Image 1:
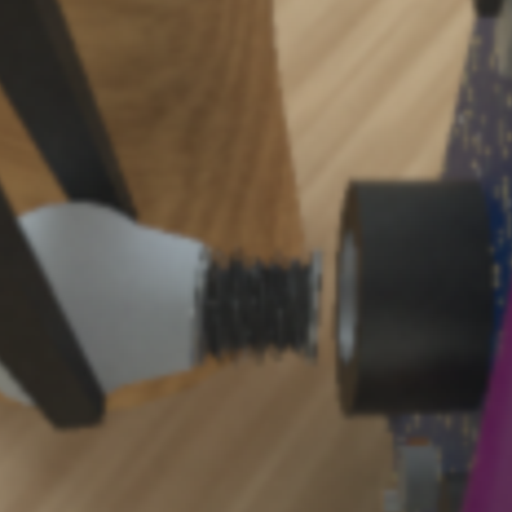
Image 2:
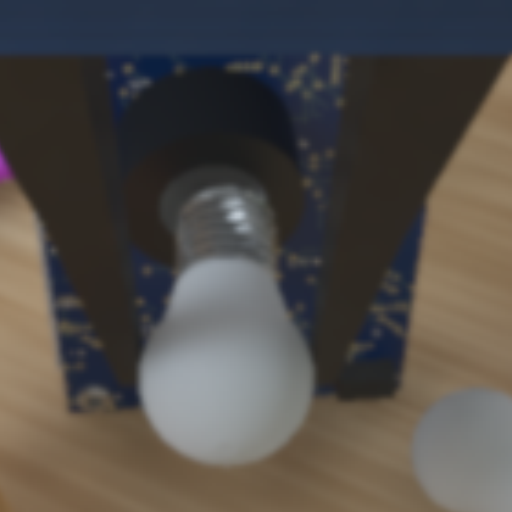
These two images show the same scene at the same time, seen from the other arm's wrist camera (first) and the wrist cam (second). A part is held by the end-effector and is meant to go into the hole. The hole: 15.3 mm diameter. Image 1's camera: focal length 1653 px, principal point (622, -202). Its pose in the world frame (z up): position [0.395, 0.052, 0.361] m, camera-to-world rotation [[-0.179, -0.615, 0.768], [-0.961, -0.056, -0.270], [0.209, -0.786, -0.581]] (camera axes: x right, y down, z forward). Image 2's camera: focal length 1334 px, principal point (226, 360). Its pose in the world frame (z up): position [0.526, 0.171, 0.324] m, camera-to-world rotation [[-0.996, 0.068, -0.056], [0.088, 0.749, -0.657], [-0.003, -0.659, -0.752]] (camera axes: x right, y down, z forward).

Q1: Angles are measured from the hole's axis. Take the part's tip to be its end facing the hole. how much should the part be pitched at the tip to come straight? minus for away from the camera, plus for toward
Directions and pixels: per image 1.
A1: -5.7°
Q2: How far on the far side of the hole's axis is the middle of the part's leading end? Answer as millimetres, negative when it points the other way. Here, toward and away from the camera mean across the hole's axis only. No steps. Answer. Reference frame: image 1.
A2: -1.4
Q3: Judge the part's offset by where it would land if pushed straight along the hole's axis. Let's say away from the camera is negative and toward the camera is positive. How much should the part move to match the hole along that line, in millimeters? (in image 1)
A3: -1.4 mm
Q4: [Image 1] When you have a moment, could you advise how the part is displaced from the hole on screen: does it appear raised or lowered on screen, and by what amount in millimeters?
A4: Lowered, 1.1 mm
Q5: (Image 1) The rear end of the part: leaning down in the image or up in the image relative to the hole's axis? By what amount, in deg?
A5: 2.2° up
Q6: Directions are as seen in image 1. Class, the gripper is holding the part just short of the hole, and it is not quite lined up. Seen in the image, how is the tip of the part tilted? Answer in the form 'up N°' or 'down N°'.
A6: down 2.2°
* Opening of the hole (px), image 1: (347, 296)
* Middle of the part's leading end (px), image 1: (319, 306)
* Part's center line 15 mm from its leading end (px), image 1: (188, 305)
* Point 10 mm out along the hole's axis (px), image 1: (261, 298)
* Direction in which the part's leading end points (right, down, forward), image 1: [0.98, 0.06, 0.17]
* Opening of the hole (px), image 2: (212, 206)
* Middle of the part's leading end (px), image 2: (226, 219)
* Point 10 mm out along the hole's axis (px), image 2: (218, 254)
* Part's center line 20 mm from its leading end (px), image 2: (226, 327)
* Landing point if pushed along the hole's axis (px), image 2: (224, 203)
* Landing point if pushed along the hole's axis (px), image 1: (348, 306)
